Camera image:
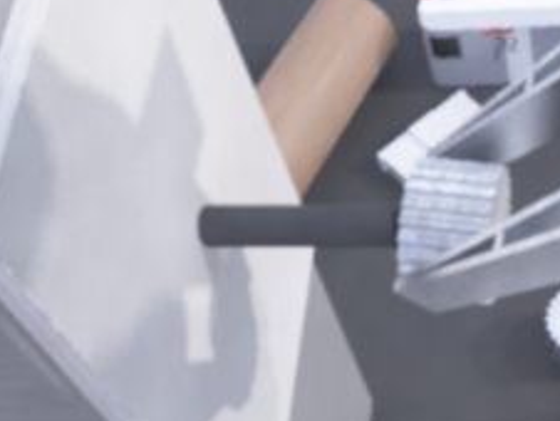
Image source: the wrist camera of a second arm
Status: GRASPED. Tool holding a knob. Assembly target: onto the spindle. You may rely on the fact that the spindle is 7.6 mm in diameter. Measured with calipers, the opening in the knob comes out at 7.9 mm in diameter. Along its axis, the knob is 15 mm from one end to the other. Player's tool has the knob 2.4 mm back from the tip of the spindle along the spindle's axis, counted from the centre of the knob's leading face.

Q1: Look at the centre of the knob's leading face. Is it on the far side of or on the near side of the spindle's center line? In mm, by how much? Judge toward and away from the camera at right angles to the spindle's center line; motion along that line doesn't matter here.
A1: Hard to tell from this view: probably between 1.0 mm to the near side and 9.0 mm to the far side. A closer look or another angle would help.
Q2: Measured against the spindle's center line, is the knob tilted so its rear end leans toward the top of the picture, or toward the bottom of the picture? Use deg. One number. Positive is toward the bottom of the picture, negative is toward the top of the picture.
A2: +6.1
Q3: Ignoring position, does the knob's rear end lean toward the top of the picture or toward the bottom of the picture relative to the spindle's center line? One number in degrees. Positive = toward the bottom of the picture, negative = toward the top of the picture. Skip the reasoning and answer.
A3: +6.1
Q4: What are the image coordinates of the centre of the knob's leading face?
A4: [414, 226]
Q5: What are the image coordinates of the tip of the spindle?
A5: [399, 226]
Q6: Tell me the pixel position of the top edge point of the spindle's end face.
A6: [398, 208]
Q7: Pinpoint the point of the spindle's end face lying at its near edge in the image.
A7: [395, 226]
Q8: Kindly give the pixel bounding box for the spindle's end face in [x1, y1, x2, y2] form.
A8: [395, 208, 402, 244]
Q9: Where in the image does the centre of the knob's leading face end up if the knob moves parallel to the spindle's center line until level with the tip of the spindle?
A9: [400, 226]
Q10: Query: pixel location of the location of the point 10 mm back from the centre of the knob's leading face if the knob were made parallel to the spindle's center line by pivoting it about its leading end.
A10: [471, 226]
